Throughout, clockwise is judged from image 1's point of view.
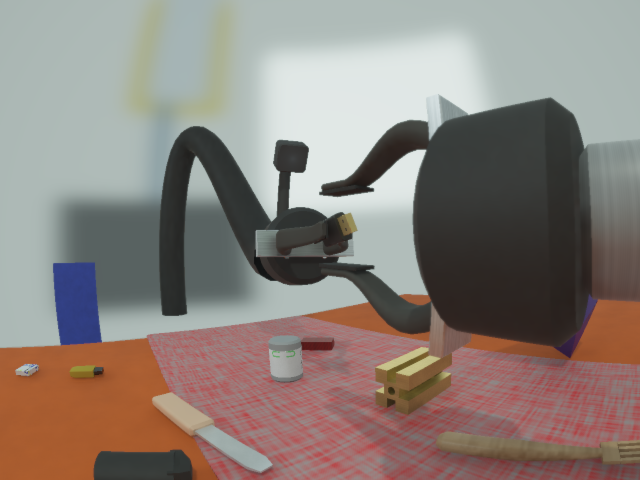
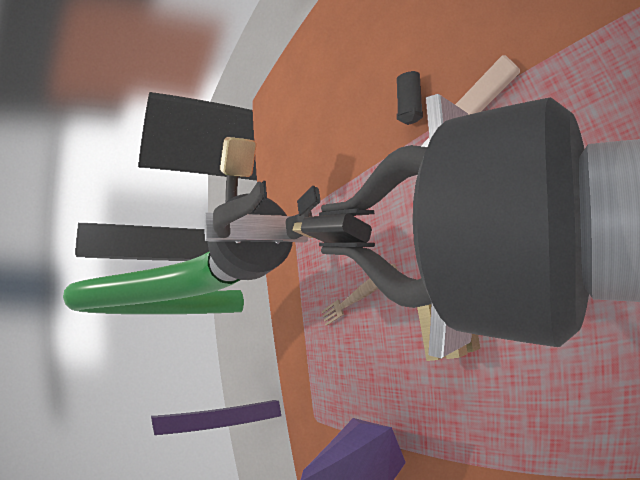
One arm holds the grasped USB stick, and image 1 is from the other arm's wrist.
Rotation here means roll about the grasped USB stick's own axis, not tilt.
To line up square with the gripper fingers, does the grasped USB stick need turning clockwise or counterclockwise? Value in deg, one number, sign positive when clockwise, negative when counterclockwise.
20
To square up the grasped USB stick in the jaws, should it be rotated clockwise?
yes
